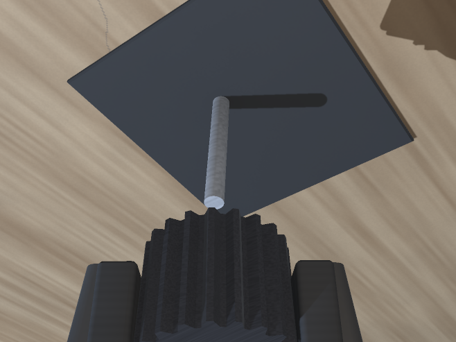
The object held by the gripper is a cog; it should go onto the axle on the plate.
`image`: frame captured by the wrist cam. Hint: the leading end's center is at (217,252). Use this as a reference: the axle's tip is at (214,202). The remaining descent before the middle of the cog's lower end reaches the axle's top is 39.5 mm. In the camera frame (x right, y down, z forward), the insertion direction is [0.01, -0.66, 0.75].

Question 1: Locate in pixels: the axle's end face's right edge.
(224,203)
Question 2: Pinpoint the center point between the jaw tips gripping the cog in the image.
(217,280)
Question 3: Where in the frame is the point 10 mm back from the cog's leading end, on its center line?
(216,297)
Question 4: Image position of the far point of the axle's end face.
(213,209)
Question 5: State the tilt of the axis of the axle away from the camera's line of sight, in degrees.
49
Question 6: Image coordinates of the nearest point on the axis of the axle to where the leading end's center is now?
(205,327)
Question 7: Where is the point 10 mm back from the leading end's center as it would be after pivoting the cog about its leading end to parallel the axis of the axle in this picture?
(214,296)
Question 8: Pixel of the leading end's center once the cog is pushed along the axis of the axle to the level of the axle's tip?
(224,125)
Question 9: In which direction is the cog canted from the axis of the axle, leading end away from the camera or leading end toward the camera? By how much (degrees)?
1° toward
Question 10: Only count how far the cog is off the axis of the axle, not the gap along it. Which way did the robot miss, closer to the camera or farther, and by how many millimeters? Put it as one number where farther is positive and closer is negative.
-30.2 mm
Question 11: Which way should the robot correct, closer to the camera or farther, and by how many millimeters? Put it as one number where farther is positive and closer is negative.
+30.2 mm
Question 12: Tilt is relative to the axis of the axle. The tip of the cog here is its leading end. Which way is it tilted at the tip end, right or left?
left
